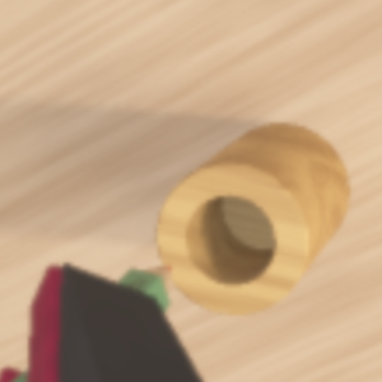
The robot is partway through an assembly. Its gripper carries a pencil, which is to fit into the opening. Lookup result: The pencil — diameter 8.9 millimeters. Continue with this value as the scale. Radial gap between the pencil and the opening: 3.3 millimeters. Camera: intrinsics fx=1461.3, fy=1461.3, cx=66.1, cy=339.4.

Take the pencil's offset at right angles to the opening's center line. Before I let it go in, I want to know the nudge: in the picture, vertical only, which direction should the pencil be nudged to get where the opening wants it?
Down
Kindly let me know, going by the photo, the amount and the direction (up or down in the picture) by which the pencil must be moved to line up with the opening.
Down, 2 mm
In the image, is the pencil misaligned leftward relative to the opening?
Yes
